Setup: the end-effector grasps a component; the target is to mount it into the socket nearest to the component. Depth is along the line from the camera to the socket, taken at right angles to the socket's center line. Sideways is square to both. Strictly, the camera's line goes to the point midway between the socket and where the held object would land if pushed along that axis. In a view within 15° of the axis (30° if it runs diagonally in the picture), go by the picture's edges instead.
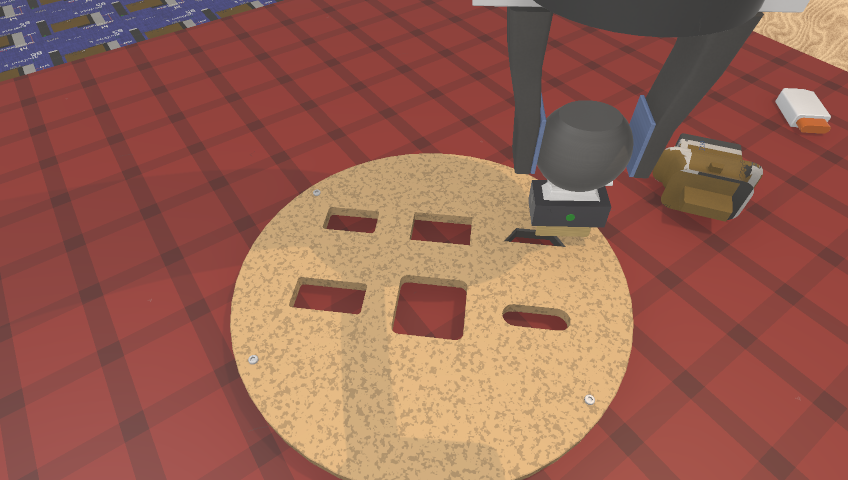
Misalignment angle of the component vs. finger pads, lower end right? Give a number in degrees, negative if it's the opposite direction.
1
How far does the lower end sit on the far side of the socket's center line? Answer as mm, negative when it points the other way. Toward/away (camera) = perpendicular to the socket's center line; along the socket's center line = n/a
7.9
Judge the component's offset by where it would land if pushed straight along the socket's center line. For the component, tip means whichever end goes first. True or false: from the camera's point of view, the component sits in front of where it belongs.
False
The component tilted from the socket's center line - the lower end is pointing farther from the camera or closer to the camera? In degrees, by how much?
2° closer
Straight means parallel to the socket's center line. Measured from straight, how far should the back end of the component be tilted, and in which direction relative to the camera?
2°, toward the camera
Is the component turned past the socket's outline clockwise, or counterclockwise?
counterclockwise
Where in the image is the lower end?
[560, 231]
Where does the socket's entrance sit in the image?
[534, 236]
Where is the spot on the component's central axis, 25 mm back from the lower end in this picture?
[569, 198]
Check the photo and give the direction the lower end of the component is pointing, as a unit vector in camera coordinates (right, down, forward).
[0.03, 0.68, 0.74]
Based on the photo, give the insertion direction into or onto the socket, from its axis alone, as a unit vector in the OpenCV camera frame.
[0.01, 0.64, 0.76]
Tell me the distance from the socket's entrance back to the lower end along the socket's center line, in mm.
1.3
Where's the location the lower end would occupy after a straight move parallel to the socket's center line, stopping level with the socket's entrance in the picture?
[560, 232]
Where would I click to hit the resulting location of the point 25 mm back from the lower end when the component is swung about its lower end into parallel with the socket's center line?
[570, 199]
